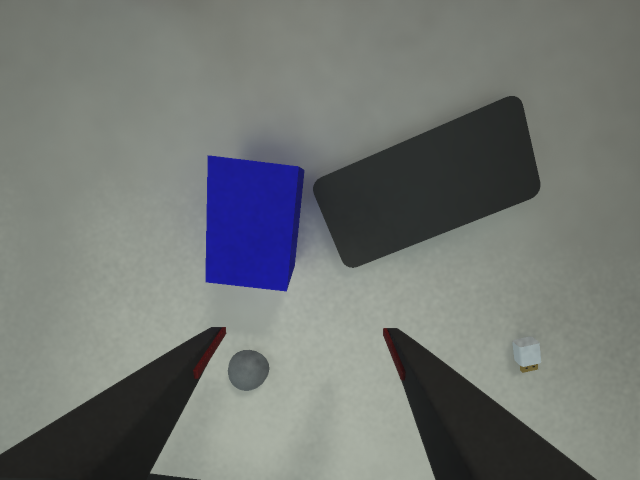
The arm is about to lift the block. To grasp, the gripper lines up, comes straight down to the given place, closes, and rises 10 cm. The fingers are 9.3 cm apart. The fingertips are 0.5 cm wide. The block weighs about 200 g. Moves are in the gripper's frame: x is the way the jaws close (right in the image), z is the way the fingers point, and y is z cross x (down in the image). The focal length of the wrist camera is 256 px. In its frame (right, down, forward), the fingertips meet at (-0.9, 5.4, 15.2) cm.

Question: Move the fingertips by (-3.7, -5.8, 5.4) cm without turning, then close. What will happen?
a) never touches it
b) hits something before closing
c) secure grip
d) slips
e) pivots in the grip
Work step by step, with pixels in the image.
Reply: Open fingertips: (197, 219) and (321, 219)
Their height above the table: 1.8 cm
Way in: clear.
The fingers overlap it by 3.4 cm from their tips.
Width at the pads: 5.3 cm
Once gripped, the pads press on it about 5° from head-on.
Weight: about 200 g
Center of mass: (259, 221), 0.1 cm horizontally from the middle of where it's gripped
The pads can hold that.
Answer: c

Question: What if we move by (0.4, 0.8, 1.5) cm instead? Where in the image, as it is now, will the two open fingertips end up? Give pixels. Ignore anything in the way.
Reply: (241, 327) and (383, 328)
